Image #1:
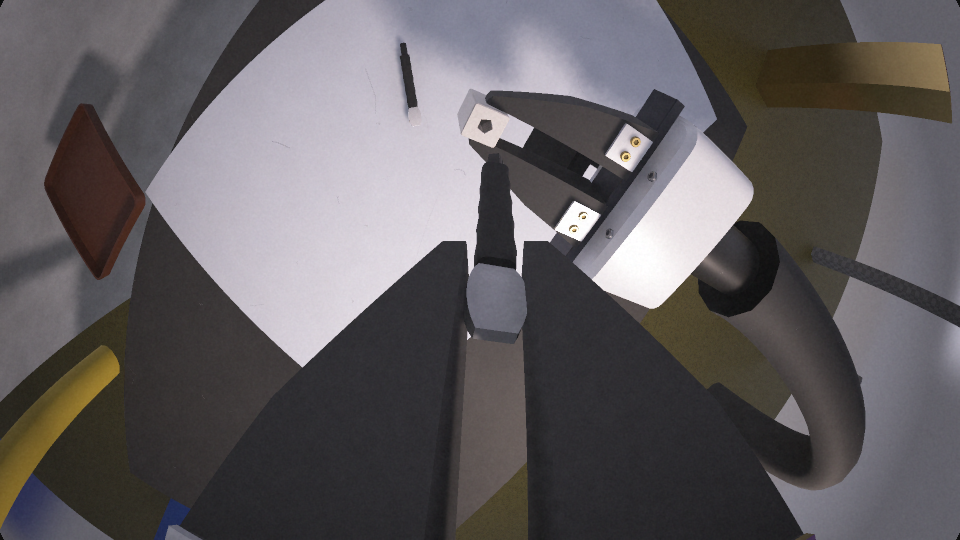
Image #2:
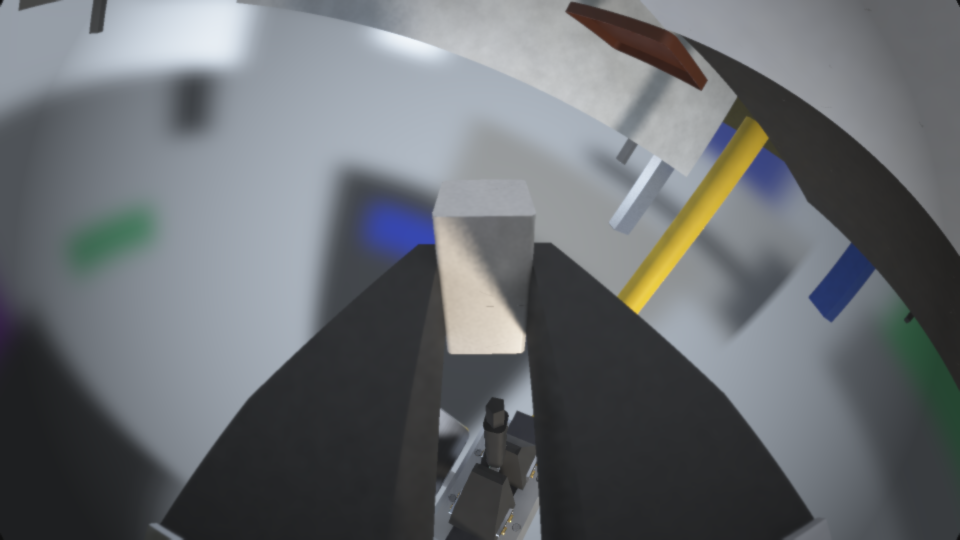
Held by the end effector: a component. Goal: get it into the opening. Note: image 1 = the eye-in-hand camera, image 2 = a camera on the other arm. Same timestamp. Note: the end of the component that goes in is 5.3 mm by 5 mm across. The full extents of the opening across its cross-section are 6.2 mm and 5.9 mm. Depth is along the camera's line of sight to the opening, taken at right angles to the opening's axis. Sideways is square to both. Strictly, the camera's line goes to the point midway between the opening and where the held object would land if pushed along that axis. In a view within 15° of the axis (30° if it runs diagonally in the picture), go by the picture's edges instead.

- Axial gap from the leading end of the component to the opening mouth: 2.84 cm
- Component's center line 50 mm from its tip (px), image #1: (495, 250)
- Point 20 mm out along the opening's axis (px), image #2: (486, 384)
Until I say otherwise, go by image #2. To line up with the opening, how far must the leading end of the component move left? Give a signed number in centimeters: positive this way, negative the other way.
+0.25
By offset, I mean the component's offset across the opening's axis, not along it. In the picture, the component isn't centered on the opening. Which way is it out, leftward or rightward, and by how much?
Rightward, 2.5 mm
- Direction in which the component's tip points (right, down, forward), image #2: [-0.04, -0.73, -0.68]
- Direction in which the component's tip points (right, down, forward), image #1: [0.03, -0.63, 0.77]
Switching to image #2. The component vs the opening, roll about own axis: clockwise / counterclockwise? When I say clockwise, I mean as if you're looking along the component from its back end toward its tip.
Counterclockwise
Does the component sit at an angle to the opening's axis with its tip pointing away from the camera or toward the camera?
Toward
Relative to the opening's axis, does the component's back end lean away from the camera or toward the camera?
Away
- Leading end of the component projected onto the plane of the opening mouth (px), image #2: (497, 330)
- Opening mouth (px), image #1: (485, 125)
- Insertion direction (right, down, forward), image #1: [-0.11, -0.66, 0.74]
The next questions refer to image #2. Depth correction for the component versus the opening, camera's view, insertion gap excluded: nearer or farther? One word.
farther
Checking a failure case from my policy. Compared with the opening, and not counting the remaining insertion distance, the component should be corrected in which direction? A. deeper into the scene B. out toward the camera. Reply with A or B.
A
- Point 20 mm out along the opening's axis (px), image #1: (492, 143)
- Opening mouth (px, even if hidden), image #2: (485, 327)
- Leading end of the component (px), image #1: (494, 159)
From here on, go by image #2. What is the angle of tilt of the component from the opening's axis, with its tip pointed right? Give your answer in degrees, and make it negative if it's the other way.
-1
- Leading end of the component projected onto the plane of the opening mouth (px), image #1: (484, 132)
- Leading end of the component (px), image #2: (495, 405)
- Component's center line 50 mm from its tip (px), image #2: (495, 455)
